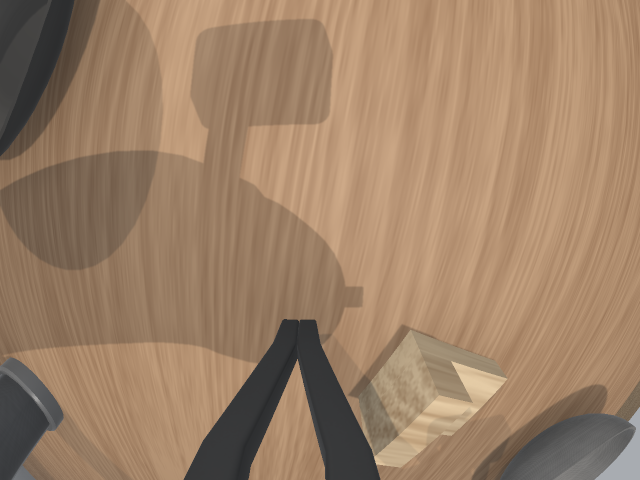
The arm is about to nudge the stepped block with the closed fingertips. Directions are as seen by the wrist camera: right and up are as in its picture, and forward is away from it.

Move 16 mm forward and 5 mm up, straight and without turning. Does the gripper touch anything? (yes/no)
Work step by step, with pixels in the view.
Path of the gripper's tip: (299, 329) to (301, 310)
Height above the table: 11 mm to -7 mm
After 11 mm, a finger hits the table at (303, 307).
Answer: yes

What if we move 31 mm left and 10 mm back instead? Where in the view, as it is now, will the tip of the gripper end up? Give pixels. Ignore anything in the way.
(229, 333)

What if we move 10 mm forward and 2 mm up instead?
(300, 319)

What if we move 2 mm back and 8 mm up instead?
(299, 314)
